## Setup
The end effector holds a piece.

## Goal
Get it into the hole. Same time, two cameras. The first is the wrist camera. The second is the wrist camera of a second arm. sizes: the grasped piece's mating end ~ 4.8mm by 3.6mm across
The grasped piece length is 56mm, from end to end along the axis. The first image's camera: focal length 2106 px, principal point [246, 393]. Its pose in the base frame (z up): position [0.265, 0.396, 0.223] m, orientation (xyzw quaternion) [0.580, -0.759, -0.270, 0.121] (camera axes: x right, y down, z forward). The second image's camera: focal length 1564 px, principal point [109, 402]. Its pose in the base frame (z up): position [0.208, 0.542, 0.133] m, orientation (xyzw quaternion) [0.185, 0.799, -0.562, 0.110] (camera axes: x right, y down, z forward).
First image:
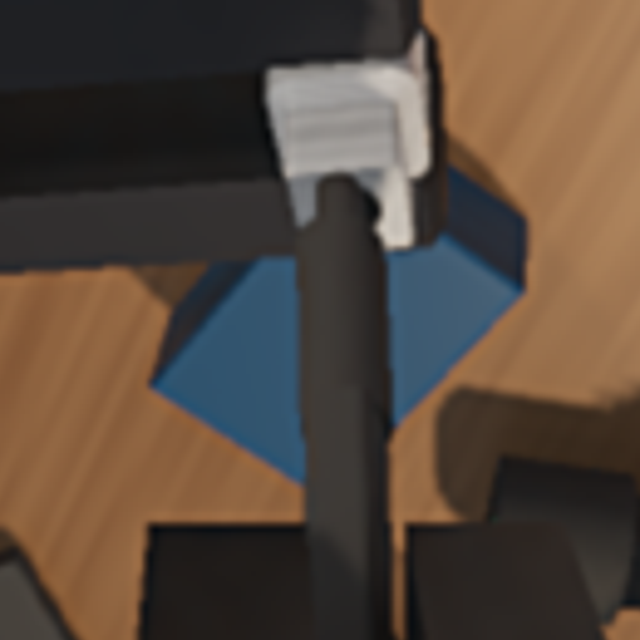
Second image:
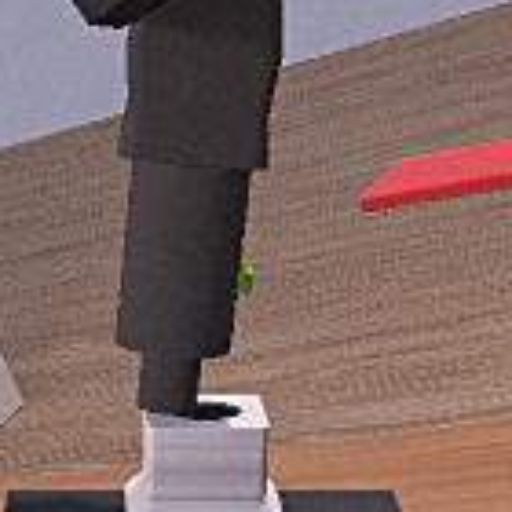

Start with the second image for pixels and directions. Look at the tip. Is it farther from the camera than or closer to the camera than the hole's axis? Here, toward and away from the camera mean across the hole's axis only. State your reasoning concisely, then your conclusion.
The second image: tip at [166, 408], hole at [205, 410]
The first image: tip at [339, 188], hole at [351, 211]
Let g be the gap along the axis, d the offset away from the second image's camera, and s the offset to the right in the second image
s ≈ -3.1 mm
In the second image it looks 0.1 mm out along the axis: 0.95 g + 0.32 d = 0.1
In the first image it looks -0.8 mm across the axis (right is positive): 1.0 d + 0.06 s = -0.8
Solving: g = 0.3 mm, d = -0.6 mm
So: Closer
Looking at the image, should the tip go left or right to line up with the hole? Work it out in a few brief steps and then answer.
Tip at [166, 408], hole at [205, 410]
Gap along the axis ≈ 0.4 mm
Pushed straight in, it lands at [166, 412]
Its miss has a component of 38.7 px left
Scale that way ≈ 12.65 px/mm
Offset = 38.7 / 12.65 = 3.1 mm
So: Right
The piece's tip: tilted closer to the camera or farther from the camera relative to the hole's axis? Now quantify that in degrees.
1° closer
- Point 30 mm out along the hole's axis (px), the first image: [357, 568]
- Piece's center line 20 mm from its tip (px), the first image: [347, 433]
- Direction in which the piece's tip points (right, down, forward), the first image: [-0.01, -0.87, 0.49]
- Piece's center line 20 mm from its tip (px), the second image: [192, 155]
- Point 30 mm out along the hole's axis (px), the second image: [212, 22]
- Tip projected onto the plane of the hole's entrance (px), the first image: [339, 184]
